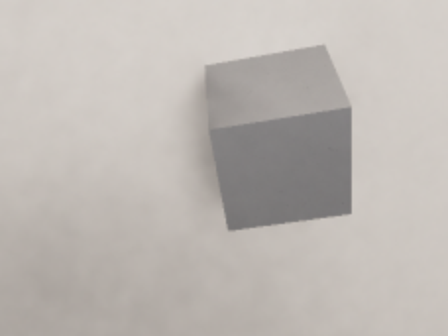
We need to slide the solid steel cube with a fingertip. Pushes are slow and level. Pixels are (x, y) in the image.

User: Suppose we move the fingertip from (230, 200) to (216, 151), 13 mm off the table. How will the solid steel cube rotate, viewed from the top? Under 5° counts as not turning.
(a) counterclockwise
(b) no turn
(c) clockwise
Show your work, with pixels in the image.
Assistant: In the image, it goes mostly up.
The center of mass is at (276, 137). Projected to the push's height, it's at (272, 121).
The push's line passes left of the center of mass.
Pushing up, left of the center of mass, turns it clockwise.
Answer: c
